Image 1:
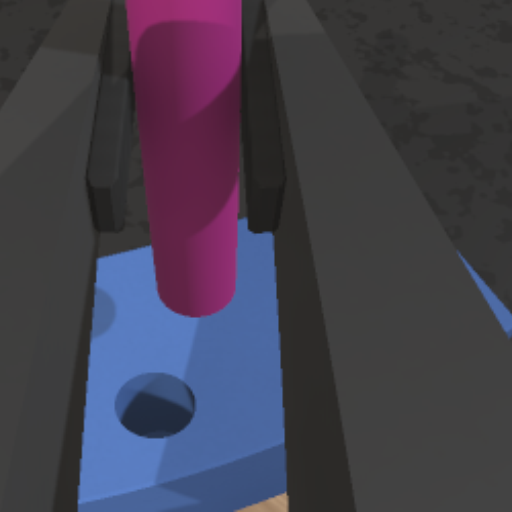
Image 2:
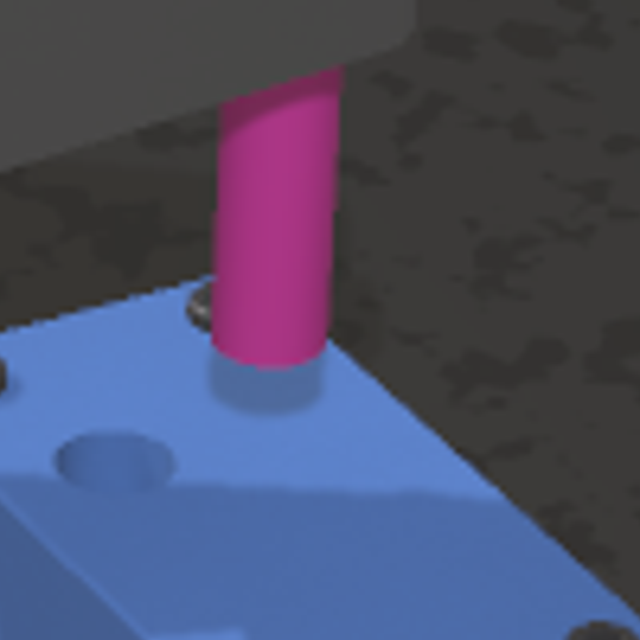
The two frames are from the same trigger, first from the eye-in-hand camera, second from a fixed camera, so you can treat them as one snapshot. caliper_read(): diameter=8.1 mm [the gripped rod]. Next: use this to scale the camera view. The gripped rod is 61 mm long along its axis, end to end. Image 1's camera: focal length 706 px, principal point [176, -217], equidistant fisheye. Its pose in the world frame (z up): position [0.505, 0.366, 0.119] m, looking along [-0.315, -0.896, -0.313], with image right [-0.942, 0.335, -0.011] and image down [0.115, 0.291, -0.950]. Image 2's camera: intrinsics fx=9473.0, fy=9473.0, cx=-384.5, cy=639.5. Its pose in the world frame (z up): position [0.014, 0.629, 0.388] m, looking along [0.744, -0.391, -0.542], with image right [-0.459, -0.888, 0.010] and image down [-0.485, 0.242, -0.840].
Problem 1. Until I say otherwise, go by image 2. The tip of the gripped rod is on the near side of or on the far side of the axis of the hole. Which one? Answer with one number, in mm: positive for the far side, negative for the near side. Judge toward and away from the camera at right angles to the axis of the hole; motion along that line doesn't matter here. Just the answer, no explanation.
-2.3
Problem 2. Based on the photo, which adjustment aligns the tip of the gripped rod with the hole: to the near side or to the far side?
far side
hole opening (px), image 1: [155, 404]
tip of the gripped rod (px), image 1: [196, 285]
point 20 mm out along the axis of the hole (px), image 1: [147, 328]
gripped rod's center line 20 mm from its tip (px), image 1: [191, 167]
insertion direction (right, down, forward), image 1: [0.01, 0.95, 0.31]
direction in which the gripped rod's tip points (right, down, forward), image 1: [0.04, 0.95, 0.31]
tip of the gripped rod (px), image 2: [268, 338]
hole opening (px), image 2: [115, 462]
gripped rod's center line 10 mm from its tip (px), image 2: [275, 211]
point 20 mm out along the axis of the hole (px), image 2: [126, 215]
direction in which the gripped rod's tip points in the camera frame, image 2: [-0.01, 0.86, 0.52]
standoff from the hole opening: 12.1 mm
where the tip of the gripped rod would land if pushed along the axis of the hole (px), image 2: [260, 487]
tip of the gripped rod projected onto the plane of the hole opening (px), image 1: [195, 334]
